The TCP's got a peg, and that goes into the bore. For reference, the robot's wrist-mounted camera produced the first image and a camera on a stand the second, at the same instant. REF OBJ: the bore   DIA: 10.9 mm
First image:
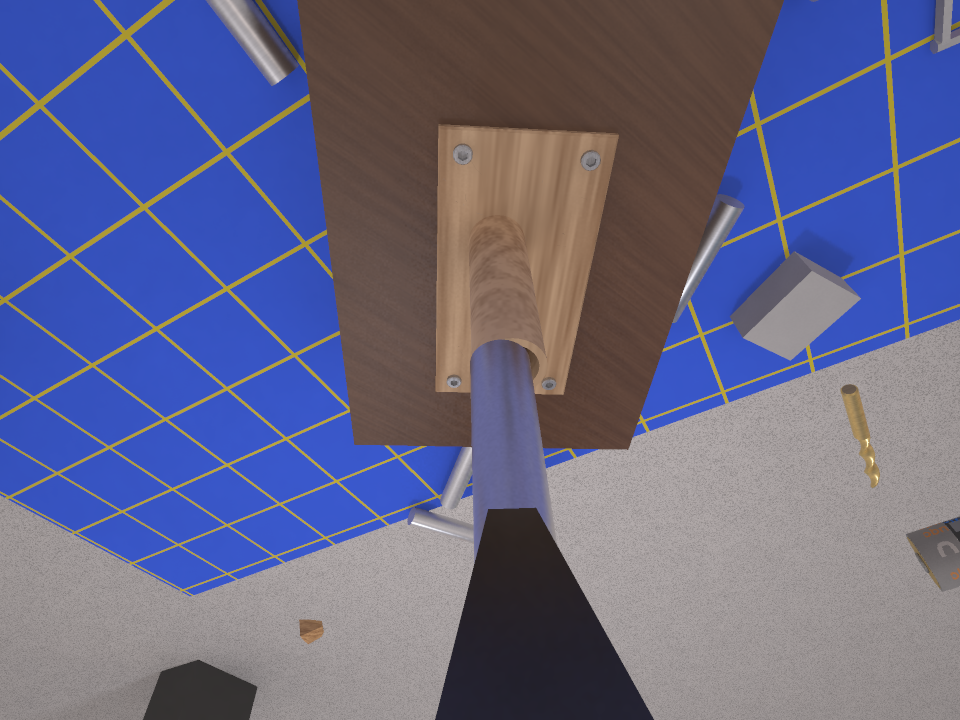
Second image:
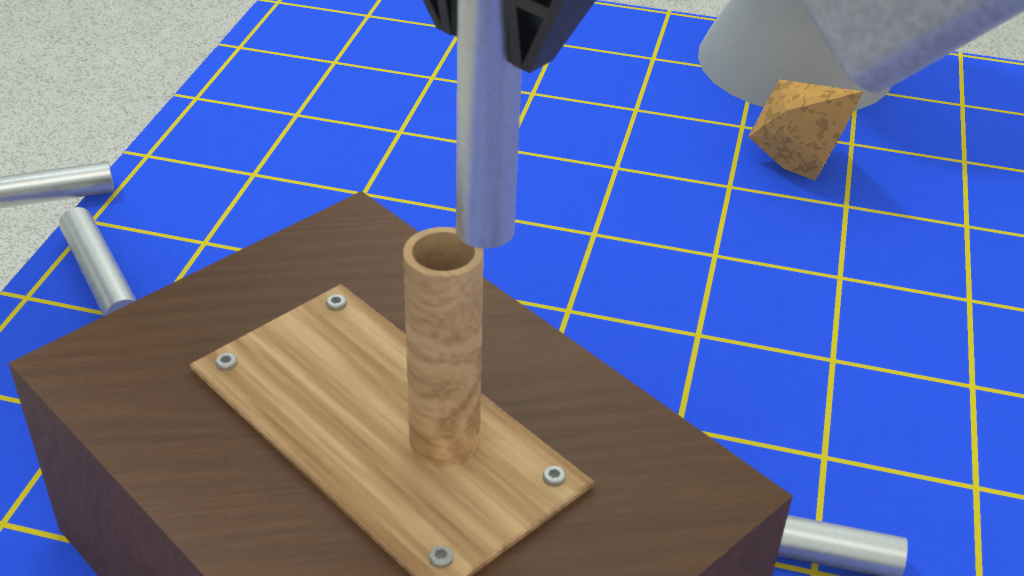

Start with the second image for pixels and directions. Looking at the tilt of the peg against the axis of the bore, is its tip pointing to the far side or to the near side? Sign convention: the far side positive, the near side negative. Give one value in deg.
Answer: +0.3

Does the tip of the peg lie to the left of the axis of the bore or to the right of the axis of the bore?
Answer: Right

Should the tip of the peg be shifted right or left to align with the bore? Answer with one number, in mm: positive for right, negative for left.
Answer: -7.1

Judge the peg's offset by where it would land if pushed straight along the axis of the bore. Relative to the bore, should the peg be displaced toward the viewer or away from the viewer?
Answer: Away from the viewer
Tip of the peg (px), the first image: (499, 363)
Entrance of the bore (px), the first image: (509, 368)
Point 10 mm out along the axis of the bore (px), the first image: (513, 406)
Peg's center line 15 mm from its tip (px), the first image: (505, 430)
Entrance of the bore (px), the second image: (443, 251)
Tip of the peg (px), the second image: (485, 230)
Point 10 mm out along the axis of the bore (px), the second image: (443, 204)
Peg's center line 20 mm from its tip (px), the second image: (487, 129)
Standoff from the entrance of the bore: 7.5 mm
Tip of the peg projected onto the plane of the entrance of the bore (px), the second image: (484, 264)
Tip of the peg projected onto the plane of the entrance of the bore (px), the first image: (497, 335)

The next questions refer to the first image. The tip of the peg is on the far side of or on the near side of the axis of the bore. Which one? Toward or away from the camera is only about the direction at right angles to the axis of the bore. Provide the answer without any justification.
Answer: Near side

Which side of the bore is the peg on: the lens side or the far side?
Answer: the lens side
